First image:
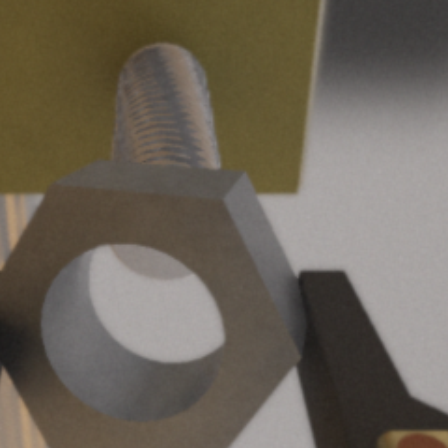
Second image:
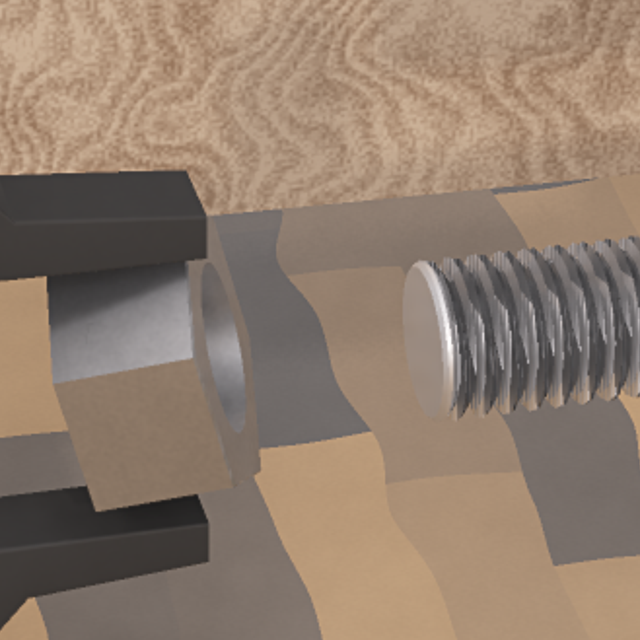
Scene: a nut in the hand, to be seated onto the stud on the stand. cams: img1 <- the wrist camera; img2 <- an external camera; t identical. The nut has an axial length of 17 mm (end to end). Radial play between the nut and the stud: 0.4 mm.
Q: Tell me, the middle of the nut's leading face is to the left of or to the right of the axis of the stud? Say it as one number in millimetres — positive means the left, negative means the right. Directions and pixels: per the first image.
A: 0.6
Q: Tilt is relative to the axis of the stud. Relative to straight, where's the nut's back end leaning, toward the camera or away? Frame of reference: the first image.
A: It's leaning toward the camera.
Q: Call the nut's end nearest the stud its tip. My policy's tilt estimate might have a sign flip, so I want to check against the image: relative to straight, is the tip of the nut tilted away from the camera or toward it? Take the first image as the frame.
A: The tip is tilted away from the camera.
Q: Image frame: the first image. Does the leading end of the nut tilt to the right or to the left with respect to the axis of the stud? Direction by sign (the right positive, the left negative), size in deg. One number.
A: 14
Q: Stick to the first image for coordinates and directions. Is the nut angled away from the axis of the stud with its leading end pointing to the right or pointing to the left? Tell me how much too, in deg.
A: right, 14 degrees
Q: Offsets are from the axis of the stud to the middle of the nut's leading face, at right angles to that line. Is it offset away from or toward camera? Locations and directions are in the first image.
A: Toward
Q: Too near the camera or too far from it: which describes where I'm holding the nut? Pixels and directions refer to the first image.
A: Too near the camera.
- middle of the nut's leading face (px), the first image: (165, 287)
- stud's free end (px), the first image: (167, 232)
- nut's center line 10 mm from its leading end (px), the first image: (146, 314)
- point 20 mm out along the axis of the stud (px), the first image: (170, 308)
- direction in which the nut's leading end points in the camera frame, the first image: [0.25, -0.28, 0.93]
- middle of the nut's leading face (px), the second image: (223, 347)
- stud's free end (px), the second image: (422, 342)
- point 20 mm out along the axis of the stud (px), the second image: (259, 362)
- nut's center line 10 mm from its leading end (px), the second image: (143, 362)
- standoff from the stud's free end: 23.0 mm
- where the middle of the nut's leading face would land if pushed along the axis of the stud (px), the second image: (410, 325)
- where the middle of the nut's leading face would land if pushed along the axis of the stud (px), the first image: (162, 201)
